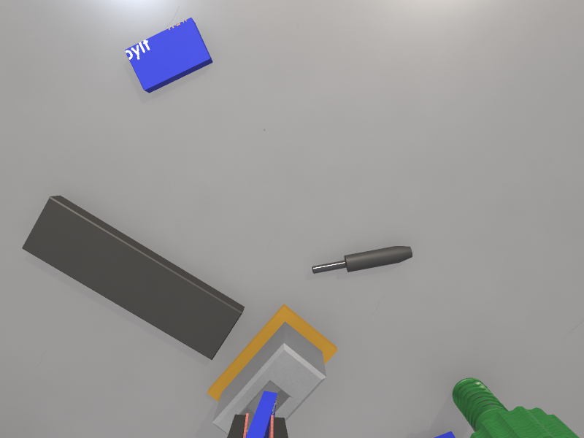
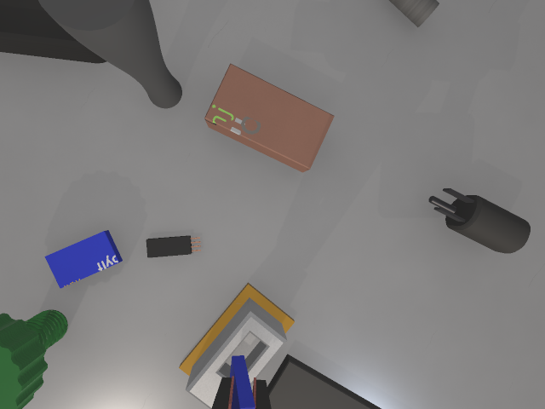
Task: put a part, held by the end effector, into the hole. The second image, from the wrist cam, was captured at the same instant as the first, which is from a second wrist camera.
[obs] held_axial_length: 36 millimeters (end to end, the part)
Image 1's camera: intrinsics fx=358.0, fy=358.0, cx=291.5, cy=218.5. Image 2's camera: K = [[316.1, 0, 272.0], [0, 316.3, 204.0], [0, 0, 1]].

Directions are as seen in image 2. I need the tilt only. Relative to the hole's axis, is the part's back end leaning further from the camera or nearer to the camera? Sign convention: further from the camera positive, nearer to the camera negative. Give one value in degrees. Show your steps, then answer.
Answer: If it were straight, the part would be seen about 29° from end-on
It's seen about 35° from end-on
Its back end leans 35 - 29 = 6° further from the camera, so its tip points nearer to the camera
Answer: 6
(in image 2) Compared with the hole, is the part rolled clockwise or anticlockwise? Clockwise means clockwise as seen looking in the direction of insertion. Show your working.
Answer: Across its tip, its midline runs from (229, 374) to (242, 374)
Matched to the hole, that would run from (231, 371) to (240, 377)
So it's rolled about 34° anticlockwise
Answer: anticlockwise
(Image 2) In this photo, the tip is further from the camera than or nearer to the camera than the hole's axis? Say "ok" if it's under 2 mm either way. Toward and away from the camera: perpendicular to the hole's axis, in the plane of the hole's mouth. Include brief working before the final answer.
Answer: Image 2: tip at (235, 374), hole at (242, 359)
Image 1: tip at (268, 413), hole at (262, 410)
Let g be the gap along the axis, d the offset away from image 2's camera, and s the offset to the right in image 2
s ≈ -3.4 mm
In image 2 it looks 6.7 mm out along the axis: 0.45 g + 0.89 d + 0.02 s = 6.7
In image 1 it looks 1.1 mm out along the axis: 0.59 g - 0.81 d + 0.09 s = 1.1
Solving: g = 7.6 mm, d = 3.8 mm
Answer: further
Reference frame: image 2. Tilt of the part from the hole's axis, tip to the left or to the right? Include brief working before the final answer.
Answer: Tip at (235, 374)
20 mm back along its center line: (240, 402)
If it were straight, that would be at (235, 398)
The difference has a component of 5.4 px to the right
At about 2.24 px/mm, that's 5.4 / 2.24 = 2.4 mm
Its back end leans asin(2.4 / 20) = 7° that way, so its tip points to the left
Answer: left
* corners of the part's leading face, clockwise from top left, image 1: (264, 390), (277, 392), (272, 436), (259, 434)
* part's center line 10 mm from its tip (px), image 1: (263, 427)
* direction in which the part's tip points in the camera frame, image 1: [0.12, -0.04, 0.99]
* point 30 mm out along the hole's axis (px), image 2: (242, 393)
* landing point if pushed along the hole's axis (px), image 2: (236, 366)
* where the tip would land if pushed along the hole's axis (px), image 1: (269, 402)
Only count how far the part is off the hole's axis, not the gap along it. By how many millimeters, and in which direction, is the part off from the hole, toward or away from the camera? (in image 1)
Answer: 4.1 mm toward the camera
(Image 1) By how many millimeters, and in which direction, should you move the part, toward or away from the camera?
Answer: 4.1 mm away from the camera
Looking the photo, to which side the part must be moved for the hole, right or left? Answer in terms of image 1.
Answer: Left
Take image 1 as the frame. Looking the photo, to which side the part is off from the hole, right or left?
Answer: Right
